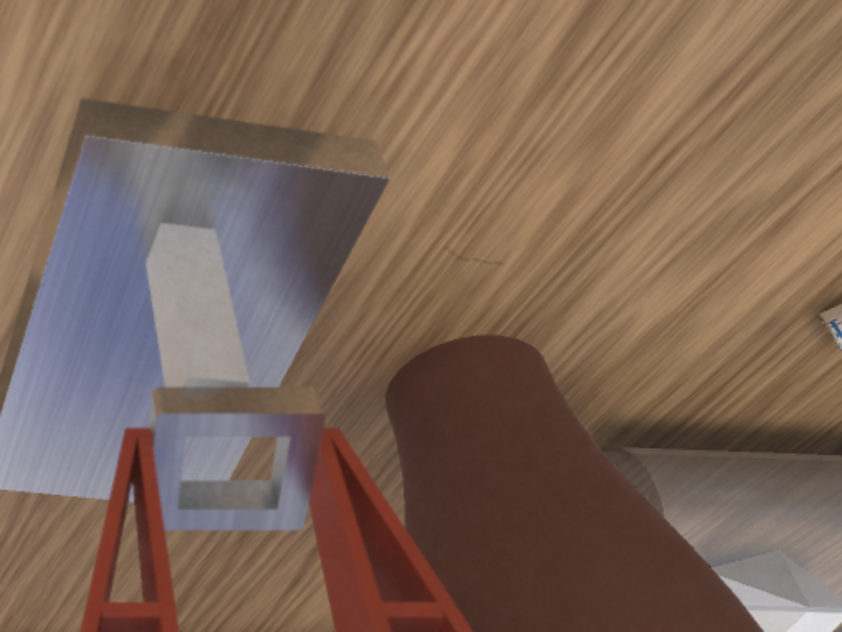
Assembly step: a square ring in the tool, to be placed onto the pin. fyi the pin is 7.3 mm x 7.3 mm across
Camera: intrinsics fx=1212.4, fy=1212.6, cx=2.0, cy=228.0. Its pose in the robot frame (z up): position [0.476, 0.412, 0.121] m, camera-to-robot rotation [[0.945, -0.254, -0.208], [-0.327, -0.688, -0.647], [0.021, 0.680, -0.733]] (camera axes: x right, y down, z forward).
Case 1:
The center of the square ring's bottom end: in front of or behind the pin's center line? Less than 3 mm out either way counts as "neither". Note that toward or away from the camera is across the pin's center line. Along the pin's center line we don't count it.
Behind
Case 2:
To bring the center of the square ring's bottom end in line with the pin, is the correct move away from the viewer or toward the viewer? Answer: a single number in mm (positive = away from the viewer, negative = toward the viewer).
-6.8
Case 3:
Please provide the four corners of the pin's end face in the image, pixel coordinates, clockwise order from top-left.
(187, 375), (249, 382), (229, 422), (169, 416)
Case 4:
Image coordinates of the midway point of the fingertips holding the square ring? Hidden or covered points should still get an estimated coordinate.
(227, 450)
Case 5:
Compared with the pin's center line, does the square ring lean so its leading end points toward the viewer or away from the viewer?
Away
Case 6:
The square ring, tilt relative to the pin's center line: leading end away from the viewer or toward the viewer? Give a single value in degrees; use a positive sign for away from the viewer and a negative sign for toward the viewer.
9
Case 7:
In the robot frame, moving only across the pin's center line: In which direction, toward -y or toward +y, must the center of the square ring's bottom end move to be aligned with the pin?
+y
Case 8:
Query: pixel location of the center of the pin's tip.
(209, 399)
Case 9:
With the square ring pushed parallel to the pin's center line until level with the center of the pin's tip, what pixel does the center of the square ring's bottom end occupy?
(224, 433)
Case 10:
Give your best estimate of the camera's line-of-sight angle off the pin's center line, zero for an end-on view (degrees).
52°
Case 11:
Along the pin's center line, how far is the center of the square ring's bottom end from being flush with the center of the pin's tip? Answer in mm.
1.7 mm
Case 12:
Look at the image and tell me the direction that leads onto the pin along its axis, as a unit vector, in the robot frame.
[0.00, 0.00, -1.00]
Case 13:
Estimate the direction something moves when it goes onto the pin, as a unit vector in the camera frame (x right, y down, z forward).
[-0.02, -0.68, 0.73]
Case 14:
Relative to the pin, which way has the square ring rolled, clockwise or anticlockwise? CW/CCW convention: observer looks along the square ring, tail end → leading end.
Anticlockwise
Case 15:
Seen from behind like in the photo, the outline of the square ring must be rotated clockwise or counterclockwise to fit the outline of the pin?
clockwise
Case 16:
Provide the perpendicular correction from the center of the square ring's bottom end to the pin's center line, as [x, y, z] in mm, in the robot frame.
[-0.3, 6.9, 0.0]
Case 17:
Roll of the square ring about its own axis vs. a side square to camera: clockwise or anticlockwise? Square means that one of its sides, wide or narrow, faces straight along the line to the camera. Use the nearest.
Clockwise
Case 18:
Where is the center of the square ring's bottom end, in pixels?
(226, 445)
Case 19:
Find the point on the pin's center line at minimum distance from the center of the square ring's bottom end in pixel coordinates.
(211, 411)
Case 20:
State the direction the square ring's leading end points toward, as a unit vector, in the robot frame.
[-0.03, -0.15, -0.99]
